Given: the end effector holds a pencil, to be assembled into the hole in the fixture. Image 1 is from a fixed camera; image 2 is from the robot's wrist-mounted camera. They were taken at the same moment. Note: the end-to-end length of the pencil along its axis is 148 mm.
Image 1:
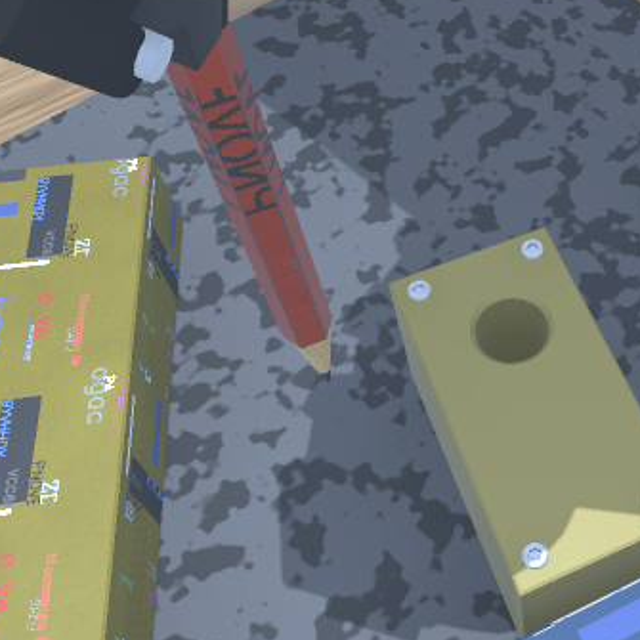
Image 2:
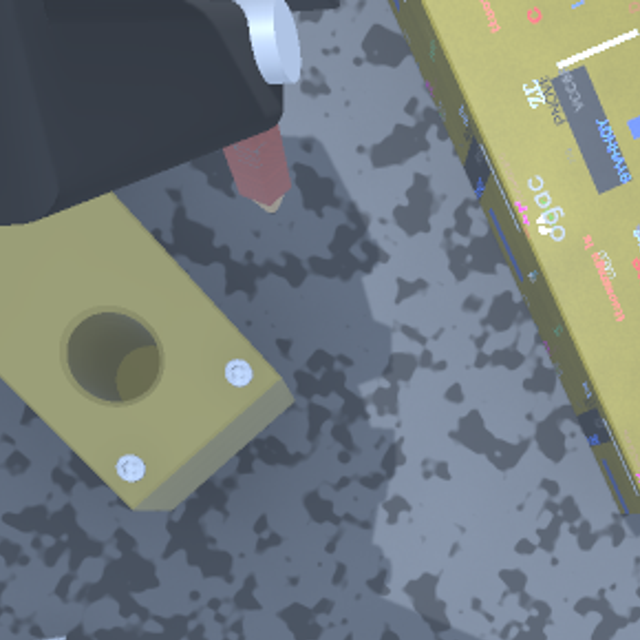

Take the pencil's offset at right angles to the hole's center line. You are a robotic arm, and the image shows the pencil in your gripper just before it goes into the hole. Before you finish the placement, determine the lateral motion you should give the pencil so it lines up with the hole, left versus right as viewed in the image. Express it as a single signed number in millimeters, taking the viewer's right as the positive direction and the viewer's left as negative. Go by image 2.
-30.2 mm
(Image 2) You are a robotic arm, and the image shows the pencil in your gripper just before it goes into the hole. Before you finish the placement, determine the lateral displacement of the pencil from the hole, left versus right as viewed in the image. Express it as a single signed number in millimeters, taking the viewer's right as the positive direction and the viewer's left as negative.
+30.2 mm
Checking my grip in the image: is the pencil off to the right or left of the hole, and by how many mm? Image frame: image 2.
Right, 30.2 mm
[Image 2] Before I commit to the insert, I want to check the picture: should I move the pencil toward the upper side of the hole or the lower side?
Move it toward the lower side in the picture.
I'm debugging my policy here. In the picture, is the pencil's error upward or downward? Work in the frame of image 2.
Upward
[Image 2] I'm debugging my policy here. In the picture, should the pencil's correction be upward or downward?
Downward
